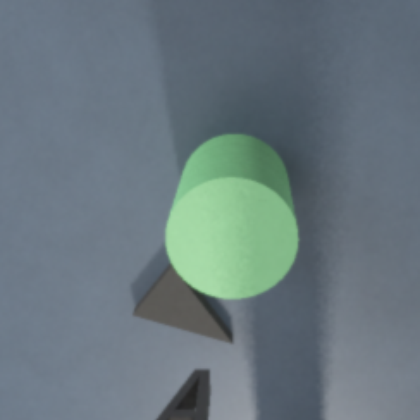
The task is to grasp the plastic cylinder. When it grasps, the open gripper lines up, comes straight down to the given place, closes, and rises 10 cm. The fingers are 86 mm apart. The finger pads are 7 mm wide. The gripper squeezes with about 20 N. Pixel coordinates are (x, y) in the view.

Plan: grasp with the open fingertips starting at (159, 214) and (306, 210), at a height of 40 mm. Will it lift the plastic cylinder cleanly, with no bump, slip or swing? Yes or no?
Yes
